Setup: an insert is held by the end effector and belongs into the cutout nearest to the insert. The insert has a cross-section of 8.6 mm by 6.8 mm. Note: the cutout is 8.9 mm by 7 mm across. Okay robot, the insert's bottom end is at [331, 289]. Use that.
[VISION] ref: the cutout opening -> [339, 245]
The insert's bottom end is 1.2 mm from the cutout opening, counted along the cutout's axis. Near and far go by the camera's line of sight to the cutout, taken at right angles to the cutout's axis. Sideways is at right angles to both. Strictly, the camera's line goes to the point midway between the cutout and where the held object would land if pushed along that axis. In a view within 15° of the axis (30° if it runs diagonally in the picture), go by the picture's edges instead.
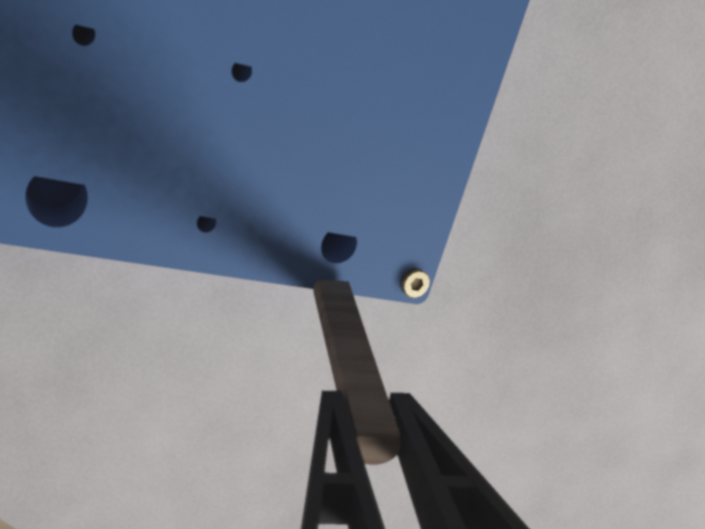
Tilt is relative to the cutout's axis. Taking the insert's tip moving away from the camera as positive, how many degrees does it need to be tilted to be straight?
-7°
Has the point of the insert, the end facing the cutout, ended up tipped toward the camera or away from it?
Away from it
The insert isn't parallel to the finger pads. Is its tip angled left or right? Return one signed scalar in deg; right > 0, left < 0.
+1
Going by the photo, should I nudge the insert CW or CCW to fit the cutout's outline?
Nudge it 12° CW.
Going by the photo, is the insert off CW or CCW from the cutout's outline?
It's off 12° CCW.
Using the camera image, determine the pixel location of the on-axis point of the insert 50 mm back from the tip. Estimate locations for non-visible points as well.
[370, 426]
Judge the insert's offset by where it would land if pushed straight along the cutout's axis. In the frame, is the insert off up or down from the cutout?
down
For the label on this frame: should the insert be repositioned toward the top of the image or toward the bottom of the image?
Top
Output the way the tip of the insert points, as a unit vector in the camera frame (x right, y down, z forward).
[0.01, -0.49, 0.87]
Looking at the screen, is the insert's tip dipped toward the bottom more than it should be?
No
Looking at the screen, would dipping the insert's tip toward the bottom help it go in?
Yes
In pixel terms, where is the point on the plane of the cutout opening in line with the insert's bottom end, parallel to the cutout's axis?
[329, 287]
